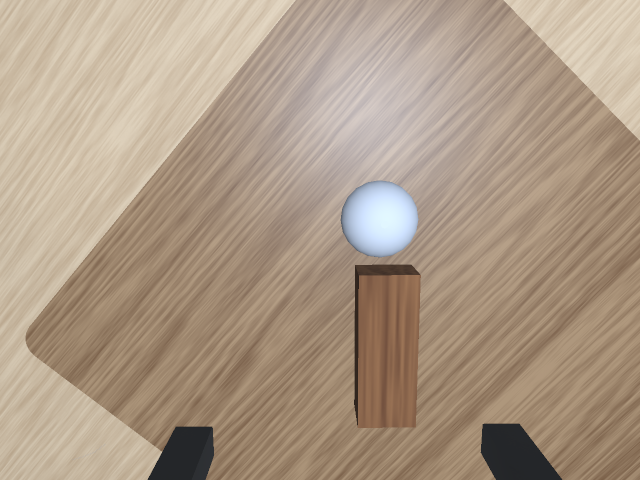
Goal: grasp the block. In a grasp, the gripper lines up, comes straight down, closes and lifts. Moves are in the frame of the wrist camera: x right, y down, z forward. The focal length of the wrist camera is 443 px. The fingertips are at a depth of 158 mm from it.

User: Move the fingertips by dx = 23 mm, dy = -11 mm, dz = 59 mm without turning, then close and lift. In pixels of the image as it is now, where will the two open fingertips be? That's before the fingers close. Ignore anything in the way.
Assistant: (289, 361) and (483, 359)

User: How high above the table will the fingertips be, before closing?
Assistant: 26 mm

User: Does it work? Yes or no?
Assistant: No

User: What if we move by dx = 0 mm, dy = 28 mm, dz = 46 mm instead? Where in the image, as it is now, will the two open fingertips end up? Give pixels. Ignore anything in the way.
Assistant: (238, 454) and (444, 452)

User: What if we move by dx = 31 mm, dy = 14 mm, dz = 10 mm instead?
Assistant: (301, 462) and (551, 460)
